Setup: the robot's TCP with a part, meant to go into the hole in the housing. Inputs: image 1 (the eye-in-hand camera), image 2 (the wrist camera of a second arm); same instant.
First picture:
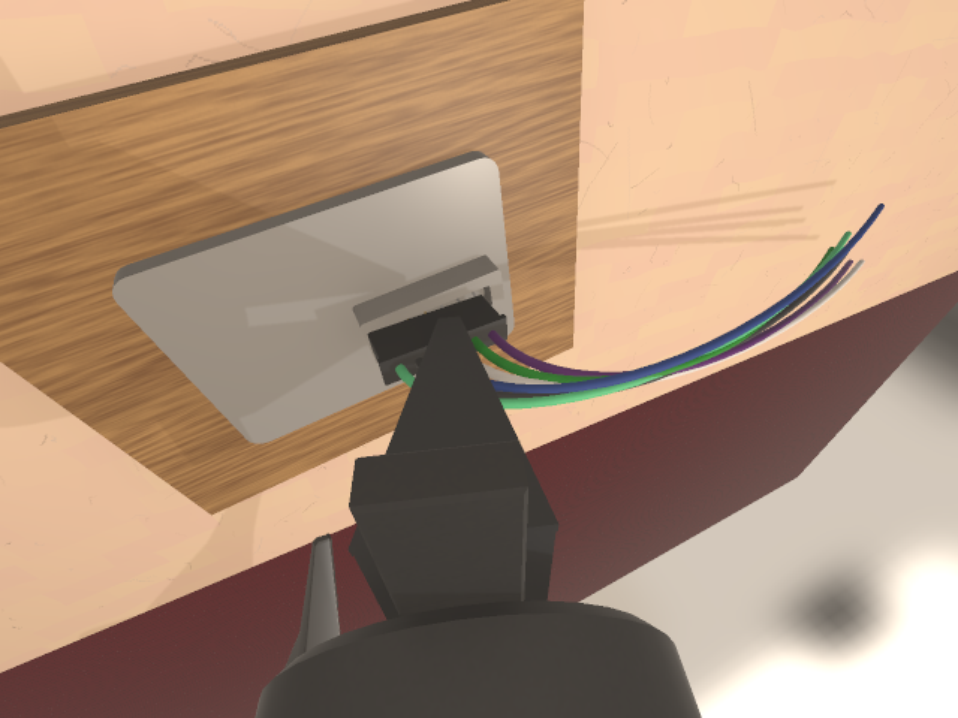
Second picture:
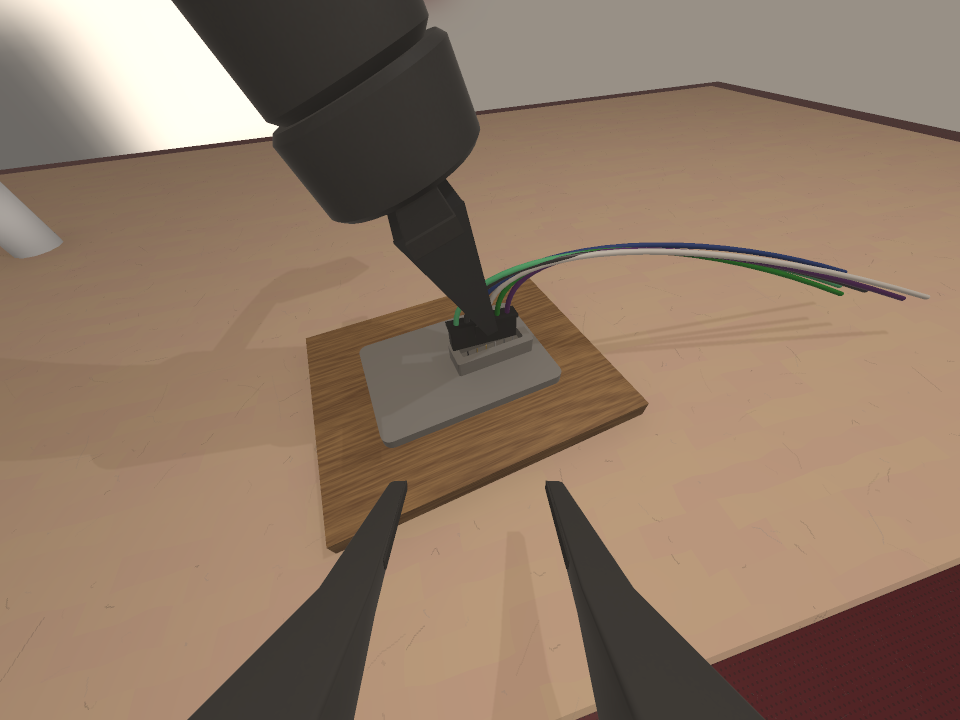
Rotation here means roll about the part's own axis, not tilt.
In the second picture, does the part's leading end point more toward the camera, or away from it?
Away
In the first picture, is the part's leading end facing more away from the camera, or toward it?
Away
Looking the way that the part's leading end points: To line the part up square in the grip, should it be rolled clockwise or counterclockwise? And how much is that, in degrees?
1.5 deg clockwise
